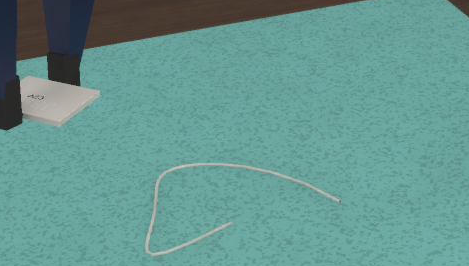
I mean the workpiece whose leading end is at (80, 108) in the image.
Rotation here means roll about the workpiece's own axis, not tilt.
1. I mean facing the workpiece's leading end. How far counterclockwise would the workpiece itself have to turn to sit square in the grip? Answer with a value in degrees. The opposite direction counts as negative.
-8.6
